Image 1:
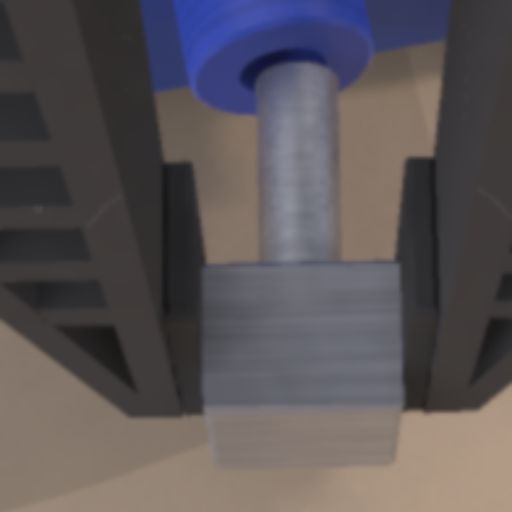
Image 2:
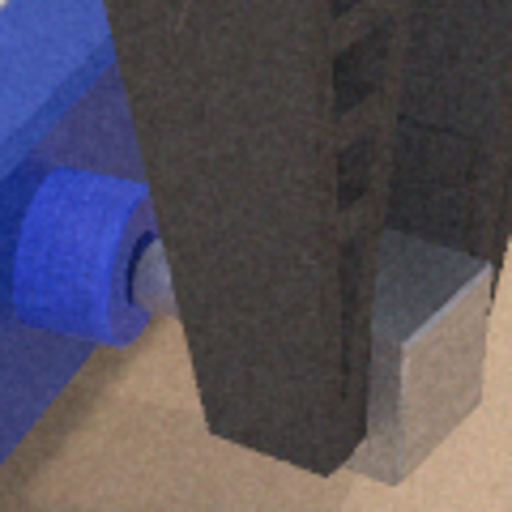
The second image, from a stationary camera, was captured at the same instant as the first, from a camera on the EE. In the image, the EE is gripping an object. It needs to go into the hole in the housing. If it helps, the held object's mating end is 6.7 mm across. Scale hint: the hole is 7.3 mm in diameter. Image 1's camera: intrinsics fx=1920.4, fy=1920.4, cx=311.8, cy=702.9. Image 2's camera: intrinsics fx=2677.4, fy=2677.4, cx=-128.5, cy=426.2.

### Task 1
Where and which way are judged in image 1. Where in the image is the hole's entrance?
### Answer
(282, 71)

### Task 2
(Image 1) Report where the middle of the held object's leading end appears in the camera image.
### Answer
(297, 82)

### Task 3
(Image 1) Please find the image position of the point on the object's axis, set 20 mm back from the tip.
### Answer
(301, 314)

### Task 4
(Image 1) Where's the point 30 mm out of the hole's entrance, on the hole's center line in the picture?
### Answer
(354, 417)

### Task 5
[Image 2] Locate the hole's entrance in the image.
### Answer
(140, 268)

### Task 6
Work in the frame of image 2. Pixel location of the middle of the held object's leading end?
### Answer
(152, 273)

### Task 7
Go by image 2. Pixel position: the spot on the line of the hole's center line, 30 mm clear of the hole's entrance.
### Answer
(453, 341)

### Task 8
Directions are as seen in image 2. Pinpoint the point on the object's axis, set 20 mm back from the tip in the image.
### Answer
(340, 338)

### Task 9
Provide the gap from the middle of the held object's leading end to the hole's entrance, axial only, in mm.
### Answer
0.7

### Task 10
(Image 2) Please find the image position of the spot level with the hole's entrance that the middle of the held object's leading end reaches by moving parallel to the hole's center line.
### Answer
(145, 271)

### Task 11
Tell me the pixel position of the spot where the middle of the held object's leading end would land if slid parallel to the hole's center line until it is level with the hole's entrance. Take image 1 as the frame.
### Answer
(295, 74)

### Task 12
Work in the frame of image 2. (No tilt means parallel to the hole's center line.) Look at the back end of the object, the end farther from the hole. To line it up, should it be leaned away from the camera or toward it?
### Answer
Away

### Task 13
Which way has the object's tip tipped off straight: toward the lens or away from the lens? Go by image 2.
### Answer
Away from the lens, by 8°.

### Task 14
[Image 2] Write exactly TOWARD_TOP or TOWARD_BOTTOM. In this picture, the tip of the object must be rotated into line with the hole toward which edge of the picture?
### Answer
TOWARD_BOTTOM

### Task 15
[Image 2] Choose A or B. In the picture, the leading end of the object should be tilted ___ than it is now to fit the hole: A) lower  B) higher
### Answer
A

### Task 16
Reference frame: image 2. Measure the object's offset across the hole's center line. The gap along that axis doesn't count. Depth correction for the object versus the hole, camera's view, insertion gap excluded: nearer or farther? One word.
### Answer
nearer

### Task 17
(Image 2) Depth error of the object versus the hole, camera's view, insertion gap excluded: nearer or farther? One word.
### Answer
farther

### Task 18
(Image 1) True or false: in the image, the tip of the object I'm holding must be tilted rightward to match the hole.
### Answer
False
